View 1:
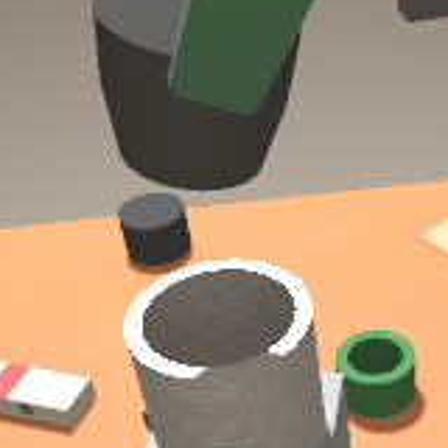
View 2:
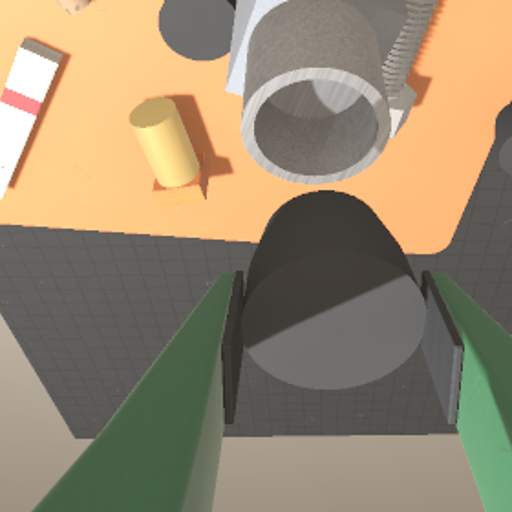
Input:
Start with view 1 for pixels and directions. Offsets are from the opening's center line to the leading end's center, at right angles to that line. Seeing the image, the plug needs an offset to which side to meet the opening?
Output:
The left
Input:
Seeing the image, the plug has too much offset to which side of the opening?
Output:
The right
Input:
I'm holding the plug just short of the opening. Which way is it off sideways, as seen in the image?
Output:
Right.
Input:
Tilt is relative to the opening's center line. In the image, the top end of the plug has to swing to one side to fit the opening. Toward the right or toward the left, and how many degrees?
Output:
Toward the left, 12°
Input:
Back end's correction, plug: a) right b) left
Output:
b
